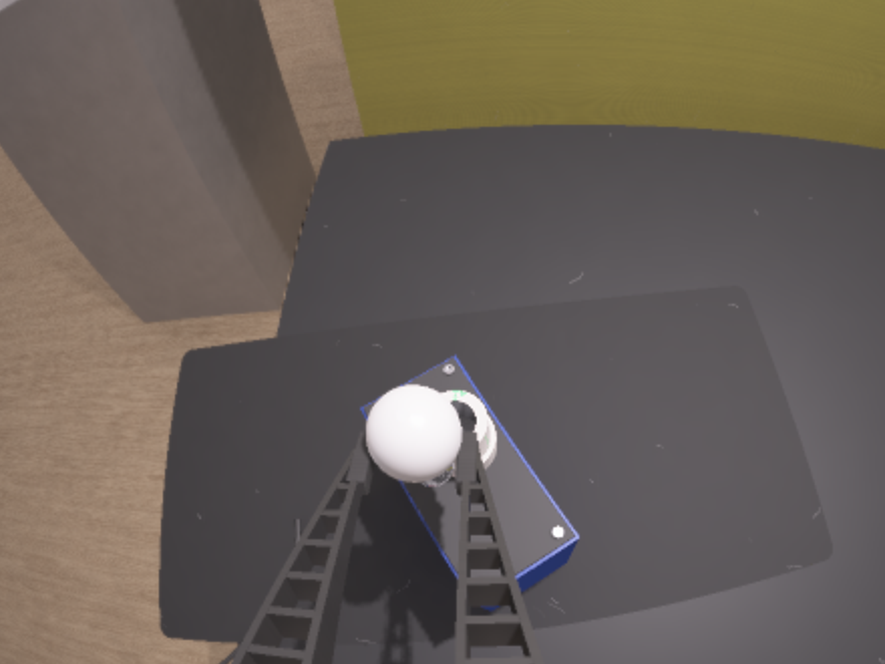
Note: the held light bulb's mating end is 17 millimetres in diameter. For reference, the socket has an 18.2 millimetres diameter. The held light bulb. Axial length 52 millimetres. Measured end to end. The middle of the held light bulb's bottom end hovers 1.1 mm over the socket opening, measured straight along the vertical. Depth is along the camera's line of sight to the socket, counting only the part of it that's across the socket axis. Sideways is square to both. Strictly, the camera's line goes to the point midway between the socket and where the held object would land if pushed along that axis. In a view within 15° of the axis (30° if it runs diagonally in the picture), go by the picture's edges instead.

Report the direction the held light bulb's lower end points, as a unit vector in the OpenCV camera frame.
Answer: [-0.07, 0.49, 0.87]

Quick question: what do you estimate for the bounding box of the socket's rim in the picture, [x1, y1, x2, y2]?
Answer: [432, 400, 476, 442]

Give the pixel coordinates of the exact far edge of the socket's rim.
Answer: [445, 402]

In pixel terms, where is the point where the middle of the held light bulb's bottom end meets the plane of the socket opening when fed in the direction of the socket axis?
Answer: [433, 467]

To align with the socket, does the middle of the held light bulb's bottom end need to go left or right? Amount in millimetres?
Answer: right, 15.3 mm

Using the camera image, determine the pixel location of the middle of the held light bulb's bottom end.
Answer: [432, 467]

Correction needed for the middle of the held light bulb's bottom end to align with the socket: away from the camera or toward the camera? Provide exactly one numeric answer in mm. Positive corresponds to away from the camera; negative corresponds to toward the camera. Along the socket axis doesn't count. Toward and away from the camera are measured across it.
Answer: 14.4

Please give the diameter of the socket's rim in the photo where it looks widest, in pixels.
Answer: 45 px

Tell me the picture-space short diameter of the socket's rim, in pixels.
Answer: 41 px

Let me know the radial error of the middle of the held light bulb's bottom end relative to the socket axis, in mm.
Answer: 21.0 mm
